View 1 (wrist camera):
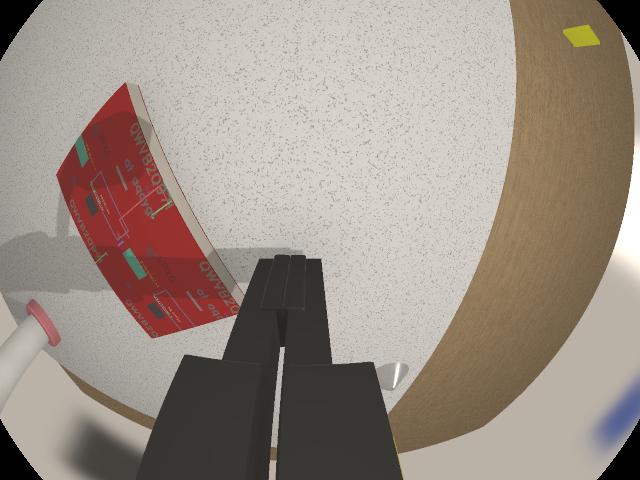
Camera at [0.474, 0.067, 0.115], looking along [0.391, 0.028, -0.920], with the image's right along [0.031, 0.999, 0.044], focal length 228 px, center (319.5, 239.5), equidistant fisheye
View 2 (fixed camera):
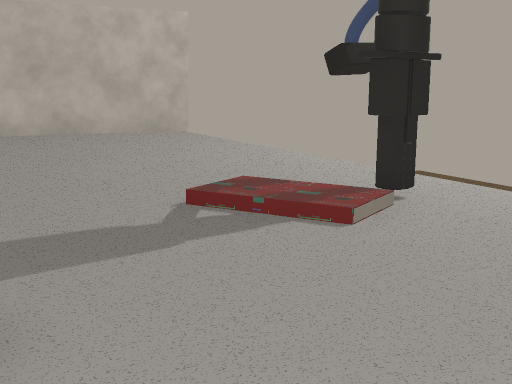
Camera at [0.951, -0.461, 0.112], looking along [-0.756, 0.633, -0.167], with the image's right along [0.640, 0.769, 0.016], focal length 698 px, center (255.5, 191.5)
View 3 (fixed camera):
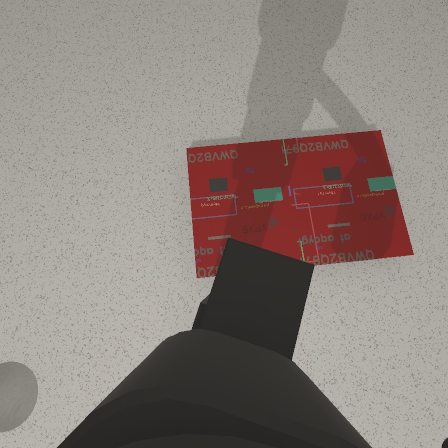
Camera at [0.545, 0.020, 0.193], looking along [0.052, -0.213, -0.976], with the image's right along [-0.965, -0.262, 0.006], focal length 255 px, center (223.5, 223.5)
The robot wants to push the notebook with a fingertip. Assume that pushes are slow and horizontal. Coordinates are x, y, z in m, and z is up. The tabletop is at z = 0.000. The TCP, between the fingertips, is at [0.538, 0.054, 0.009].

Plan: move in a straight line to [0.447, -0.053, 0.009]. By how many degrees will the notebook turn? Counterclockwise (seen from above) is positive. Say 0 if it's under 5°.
19

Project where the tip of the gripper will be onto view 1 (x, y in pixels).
[108, 136]

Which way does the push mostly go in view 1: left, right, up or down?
left

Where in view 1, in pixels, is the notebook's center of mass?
[129, 231]

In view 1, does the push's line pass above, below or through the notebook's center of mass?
Above it
